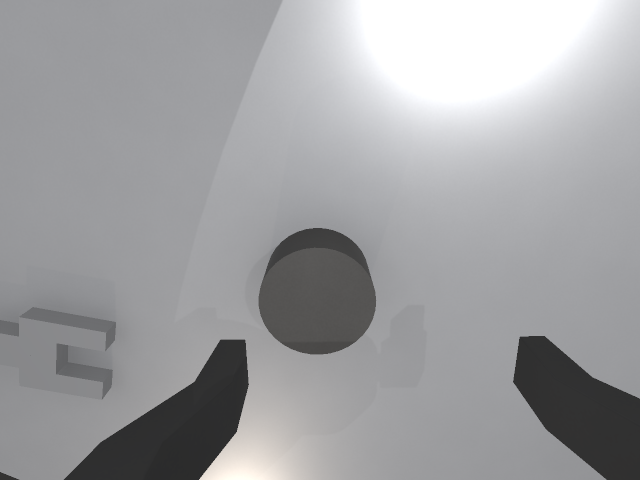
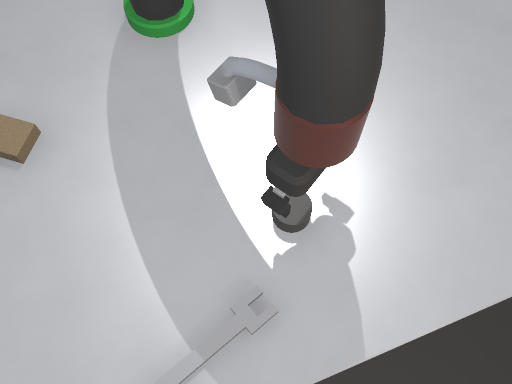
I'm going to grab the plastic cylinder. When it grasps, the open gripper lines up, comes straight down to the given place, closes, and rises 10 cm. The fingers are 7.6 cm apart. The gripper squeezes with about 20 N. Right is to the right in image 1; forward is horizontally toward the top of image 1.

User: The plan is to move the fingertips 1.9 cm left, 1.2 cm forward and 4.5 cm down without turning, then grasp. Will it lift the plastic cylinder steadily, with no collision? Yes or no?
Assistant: Yes

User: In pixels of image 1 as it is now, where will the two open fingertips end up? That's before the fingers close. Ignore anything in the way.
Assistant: (214, 266) and (418, 264)

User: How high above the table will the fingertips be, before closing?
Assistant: 1.3 cm

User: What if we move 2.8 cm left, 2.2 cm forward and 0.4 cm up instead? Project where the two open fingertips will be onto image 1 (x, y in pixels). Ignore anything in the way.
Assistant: (133, 299) and (428, 295)

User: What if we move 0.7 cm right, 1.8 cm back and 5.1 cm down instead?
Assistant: (285, 329) and (471, 327)

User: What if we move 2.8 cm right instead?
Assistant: (346, 363) and (616, 360)

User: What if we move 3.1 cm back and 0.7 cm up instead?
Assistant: (249, 469) and (511, 467)
